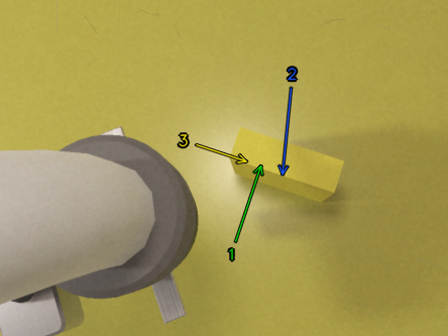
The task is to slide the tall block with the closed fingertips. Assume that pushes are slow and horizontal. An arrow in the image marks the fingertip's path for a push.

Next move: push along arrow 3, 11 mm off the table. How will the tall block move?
It slides along with almost no turn.
